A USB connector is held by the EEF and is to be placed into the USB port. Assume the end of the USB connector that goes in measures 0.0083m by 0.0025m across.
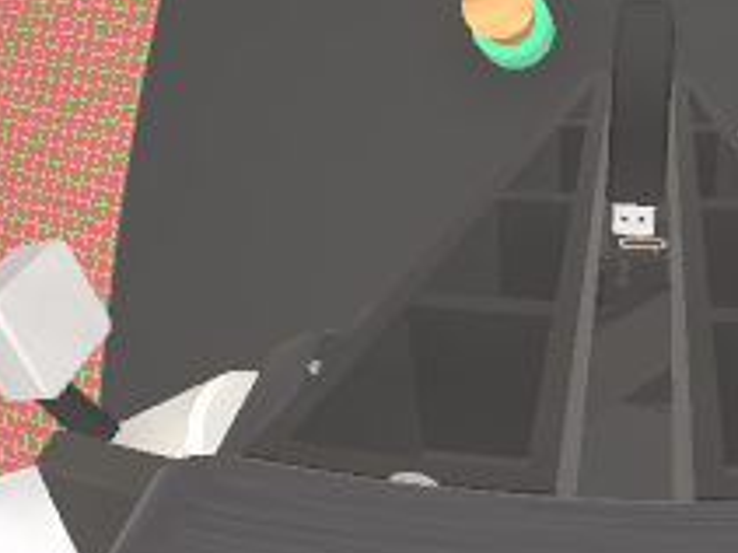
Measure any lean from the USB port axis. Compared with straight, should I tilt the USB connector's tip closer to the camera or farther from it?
Farther from the camera.

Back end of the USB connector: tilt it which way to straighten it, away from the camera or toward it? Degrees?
Toward the camera, 15°

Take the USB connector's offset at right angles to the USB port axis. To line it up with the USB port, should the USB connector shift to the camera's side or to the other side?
the other side

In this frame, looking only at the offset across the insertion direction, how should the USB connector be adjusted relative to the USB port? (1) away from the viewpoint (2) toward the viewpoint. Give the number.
1

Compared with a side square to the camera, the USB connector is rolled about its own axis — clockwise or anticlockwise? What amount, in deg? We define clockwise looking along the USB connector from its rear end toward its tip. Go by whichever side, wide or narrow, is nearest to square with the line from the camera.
Can't tell exactly from this view: probably between 17° clockwise and 23° anticlockwise. I'd look again from closer, or from another side.

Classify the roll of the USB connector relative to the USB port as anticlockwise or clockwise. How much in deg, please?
Hard to tell from this view: somewhere between 22° clockwise and 18° anticlockwise. A closer look or another angle would help.

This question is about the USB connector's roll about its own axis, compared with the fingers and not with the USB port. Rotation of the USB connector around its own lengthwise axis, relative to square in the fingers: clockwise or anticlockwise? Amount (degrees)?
Can't tell exactly from this view: probably between 17° clockwise and 23° anticlockwise. A closer look or another angle would help.
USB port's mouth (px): (642, 243)
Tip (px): (632, 233)
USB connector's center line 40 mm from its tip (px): (644, 37)
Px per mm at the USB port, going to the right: 4.3
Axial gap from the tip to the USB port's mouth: 16.6 mm
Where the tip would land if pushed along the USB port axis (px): (630, 298)
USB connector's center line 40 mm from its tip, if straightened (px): (639, 49)
